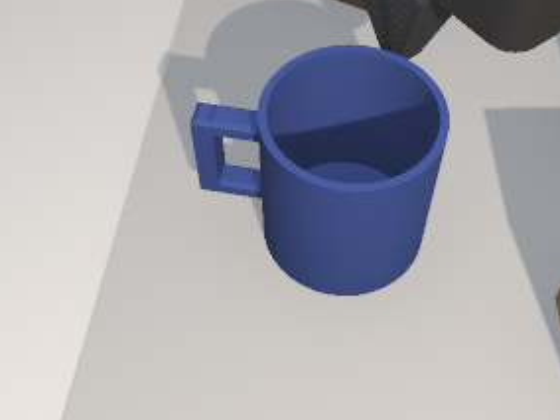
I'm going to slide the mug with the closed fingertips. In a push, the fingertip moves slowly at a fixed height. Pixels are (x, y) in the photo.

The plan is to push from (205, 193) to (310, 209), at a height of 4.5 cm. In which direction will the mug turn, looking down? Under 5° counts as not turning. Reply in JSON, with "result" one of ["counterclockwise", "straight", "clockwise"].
{"result": "counterclockwise"}

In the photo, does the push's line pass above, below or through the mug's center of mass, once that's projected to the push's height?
Below it

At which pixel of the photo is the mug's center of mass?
(332, 180)
